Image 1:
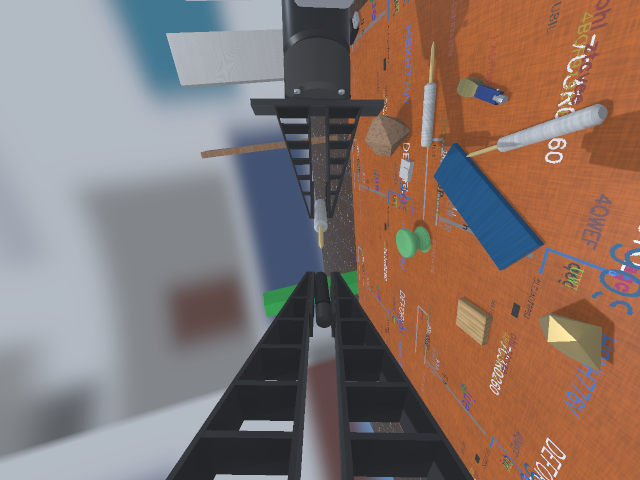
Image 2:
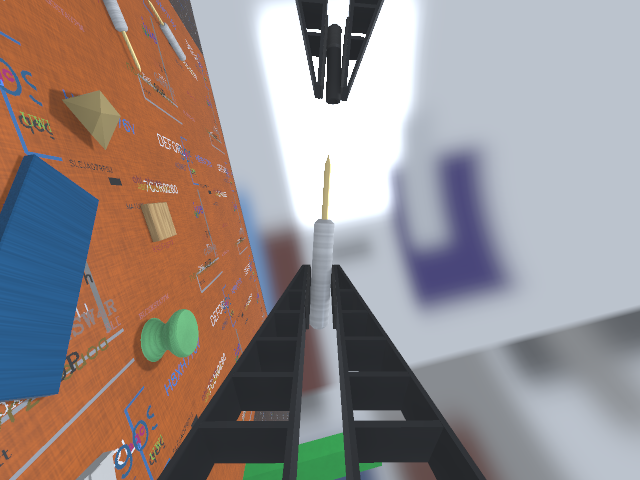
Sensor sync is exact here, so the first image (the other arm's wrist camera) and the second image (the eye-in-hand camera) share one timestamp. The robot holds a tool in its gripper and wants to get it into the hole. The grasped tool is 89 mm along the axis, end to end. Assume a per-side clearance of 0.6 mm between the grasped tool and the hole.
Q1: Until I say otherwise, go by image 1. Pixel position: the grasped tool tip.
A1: (321, 248)
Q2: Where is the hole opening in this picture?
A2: (320, 277)
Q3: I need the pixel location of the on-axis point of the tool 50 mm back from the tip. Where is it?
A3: (320, 219)
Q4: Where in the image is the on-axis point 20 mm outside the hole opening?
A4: (318, 258)
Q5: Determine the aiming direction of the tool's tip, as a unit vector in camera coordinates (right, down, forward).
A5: [0.01, 0.46, -0.89]
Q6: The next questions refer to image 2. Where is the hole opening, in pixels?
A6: (333, 101)
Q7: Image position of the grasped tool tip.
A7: (328, 155)
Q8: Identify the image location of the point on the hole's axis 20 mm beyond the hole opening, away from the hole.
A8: (332, 142)
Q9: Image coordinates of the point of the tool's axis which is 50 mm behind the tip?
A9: (322, 253)
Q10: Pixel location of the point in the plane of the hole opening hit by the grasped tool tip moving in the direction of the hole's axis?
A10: (329, 98)
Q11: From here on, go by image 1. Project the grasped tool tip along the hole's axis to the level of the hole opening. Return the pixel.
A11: (324, 272)
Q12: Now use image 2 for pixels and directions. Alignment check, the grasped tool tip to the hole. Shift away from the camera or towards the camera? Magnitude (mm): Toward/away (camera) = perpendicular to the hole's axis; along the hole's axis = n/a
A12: away, 3.3 mm
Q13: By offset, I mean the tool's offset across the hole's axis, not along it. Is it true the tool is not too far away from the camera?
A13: Yes
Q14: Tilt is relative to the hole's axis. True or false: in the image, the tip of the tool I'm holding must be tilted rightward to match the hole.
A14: False
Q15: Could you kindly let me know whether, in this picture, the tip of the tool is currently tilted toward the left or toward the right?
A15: The tip is tilted toward the right.
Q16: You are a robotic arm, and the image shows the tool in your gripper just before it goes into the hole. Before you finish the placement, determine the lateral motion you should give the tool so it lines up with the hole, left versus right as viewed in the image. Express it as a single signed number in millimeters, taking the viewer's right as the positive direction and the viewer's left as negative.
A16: +1.9 mm
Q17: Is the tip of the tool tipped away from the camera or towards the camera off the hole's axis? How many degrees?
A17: away, 0.8 degrees
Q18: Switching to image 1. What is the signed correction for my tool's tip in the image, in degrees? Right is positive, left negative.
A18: 2.7°
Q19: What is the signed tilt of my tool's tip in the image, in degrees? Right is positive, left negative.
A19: -2.7°
